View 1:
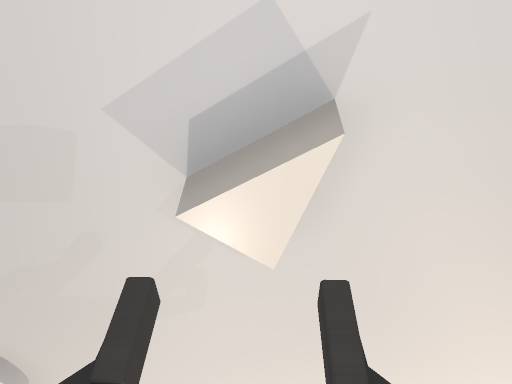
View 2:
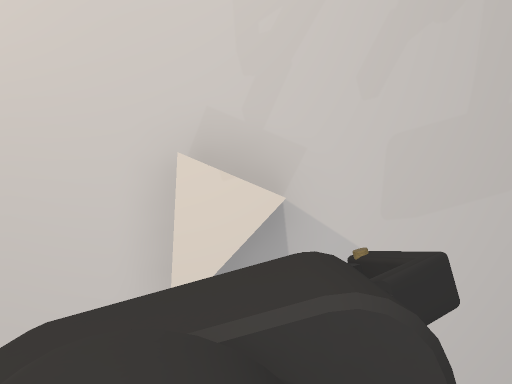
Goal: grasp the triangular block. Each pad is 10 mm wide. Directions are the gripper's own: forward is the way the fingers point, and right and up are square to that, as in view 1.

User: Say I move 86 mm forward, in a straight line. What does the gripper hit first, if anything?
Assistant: The triangular block

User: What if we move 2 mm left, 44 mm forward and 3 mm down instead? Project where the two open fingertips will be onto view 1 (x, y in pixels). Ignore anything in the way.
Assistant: [179, 205] and [303, 206]

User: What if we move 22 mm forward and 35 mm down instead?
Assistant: [184, 297] and [306, 299]
